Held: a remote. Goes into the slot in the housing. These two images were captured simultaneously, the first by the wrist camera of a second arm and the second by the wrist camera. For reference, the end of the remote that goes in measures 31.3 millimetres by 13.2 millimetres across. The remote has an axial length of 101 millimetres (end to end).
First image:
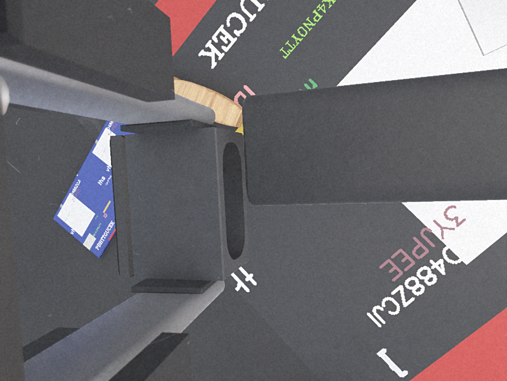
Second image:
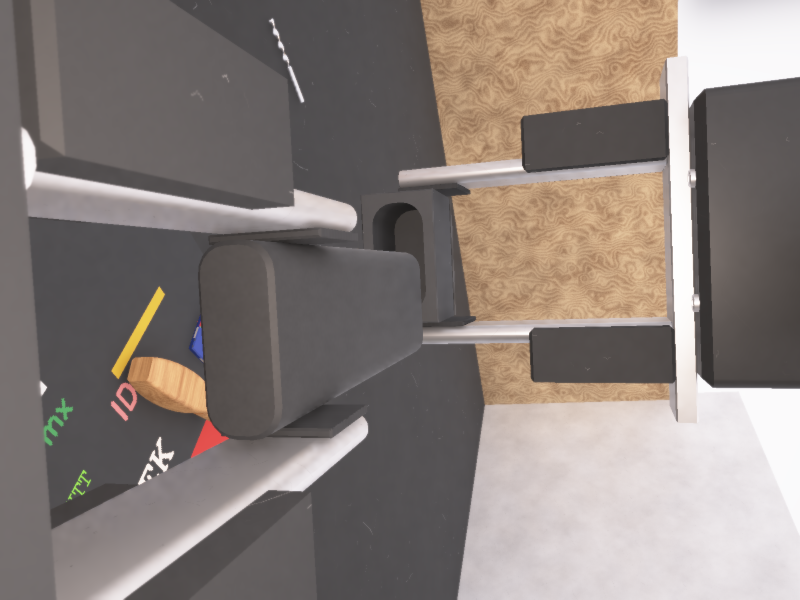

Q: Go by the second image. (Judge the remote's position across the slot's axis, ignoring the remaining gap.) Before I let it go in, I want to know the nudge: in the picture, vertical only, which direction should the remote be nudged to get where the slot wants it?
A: Up

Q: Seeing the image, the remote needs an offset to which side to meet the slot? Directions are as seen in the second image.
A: The left

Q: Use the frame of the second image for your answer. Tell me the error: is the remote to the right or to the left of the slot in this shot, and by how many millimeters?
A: To the right, 2.3 millimeters

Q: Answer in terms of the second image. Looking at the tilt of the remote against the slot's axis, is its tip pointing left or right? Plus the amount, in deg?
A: 0 deg

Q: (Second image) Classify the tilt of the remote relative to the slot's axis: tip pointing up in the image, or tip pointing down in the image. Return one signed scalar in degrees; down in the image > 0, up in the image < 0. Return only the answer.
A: 0
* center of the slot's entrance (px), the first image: (234, 200)
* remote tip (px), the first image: (250, 151)
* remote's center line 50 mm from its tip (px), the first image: (439, 139)
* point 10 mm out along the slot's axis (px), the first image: (266, 199)
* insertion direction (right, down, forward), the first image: [-0.96, 0.03, 0.29]
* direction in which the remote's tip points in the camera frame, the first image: [-0.96, 0.03, 0.29]
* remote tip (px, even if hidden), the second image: (401, 303)
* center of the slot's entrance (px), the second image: (398, 257)
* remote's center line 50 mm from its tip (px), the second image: (347, 315)
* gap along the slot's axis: 0.0062 m
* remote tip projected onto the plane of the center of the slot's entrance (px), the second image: (406, 302)
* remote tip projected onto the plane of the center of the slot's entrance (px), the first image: (230, 152)

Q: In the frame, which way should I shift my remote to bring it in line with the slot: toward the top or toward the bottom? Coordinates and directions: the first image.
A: bottom

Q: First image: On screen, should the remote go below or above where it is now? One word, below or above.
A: below
